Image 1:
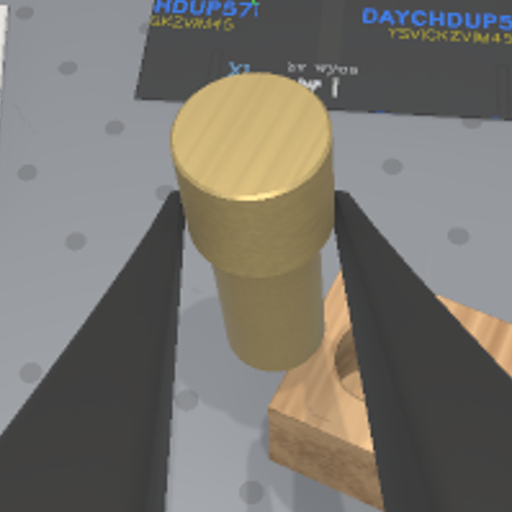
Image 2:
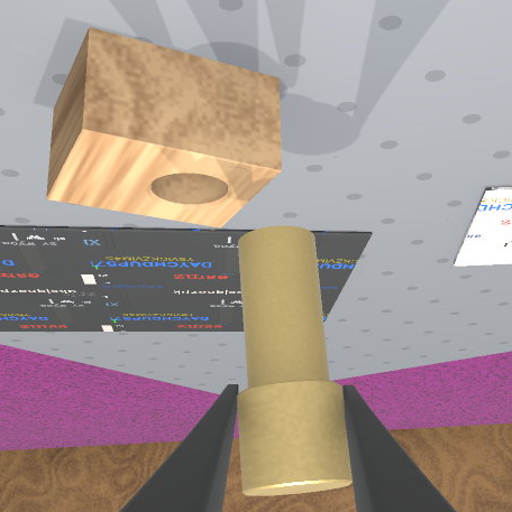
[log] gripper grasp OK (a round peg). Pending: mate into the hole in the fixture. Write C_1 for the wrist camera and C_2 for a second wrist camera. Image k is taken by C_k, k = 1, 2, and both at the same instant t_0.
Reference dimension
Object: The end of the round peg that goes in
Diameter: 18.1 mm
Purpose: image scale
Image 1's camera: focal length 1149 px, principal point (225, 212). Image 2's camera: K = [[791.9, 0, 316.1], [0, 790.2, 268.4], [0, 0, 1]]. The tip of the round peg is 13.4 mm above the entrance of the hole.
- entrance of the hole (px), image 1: (382, 358)
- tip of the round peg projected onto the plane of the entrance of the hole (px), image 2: (275, 189)
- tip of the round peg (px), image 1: (275, 327)
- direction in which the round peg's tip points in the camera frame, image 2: [-0.10, -0.94, 0.34]
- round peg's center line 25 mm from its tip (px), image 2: (285, 344)
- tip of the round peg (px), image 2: (276, 241)
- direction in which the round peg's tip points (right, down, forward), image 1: [0.10, 0.57, 0.82]
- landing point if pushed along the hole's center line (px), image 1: (275, 361)
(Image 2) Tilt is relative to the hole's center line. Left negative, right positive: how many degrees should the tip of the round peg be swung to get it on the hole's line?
3°
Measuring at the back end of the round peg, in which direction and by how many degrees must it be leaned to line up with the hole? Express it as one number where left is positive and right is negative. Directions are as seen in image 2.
+3°
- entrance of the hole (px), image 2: (189, 192)
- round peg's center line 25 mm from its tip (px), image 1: (265, 252)
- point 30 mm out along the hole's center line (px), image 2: (187, 311)
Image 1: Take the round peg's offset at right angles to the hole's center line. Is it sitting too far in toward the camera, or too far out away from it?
Too far in toward the camera
